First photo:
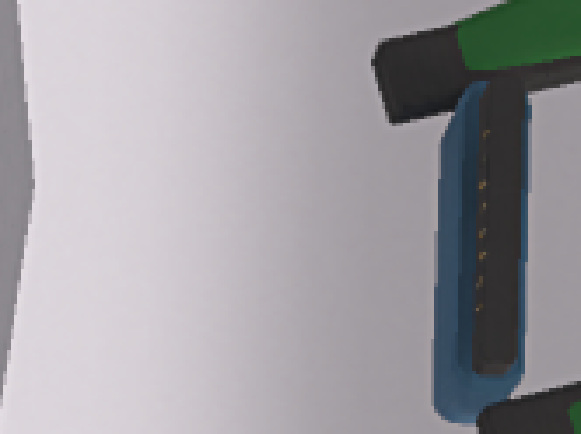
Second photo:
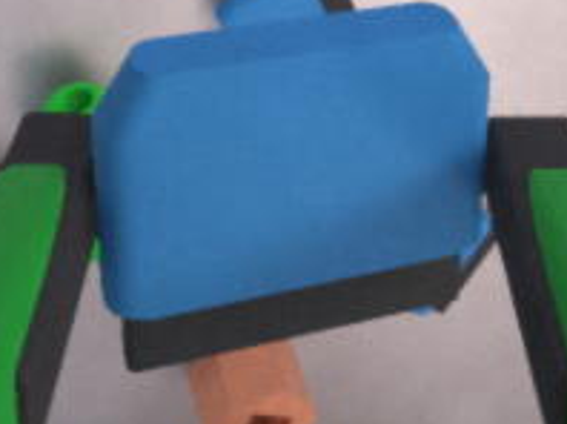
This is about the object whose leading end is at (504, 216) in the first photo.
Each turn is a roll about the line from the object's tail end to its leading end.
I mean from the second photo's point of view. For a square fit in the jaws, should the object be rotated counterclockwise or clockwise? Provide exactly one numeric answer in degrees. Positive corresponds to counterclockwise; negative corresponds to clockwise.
-18
